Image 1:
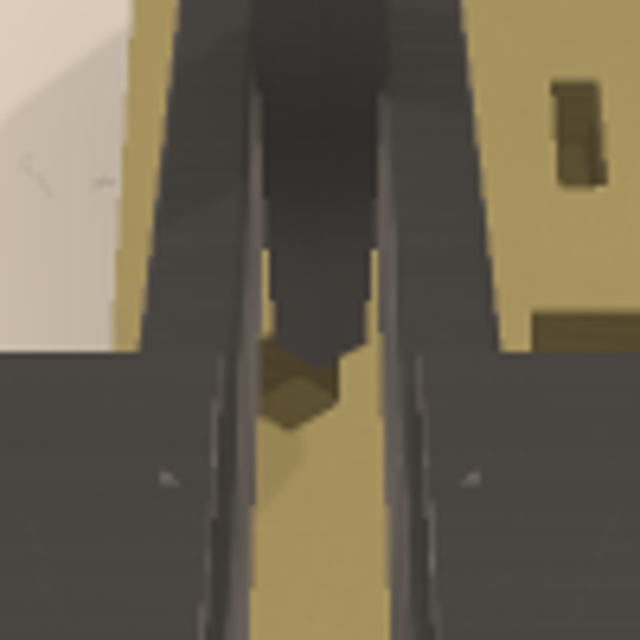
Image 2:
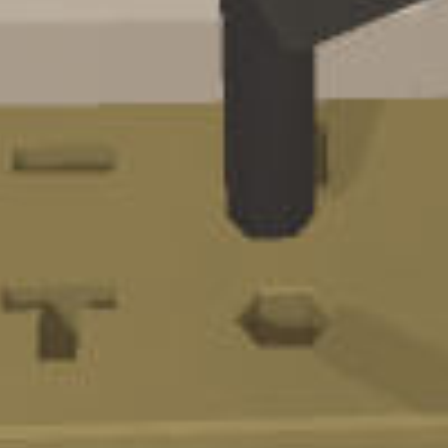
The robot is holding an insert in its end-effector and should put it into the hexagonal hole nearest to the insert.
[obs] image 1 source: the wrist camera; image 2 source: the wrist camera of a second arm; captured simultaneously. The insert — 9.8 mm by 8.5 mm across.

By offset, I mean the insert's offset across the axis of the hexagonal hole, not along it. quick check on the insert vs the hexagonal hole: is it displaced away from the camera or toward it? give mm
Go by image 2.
away from the camera, 3.1 mm

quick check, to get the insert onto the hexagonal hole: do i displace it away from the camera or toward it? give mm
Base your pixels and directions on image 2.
toward the camera, 3.1 mm

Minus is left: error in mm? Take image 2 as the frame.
-1.3 mm

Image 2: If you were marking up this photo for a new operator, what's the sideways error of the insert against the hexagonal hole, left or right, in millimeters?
Left, 1.3 mm

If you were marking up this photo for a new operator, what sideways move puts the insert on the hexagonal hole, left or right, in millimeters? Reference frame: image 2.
Right, 1.3 mm
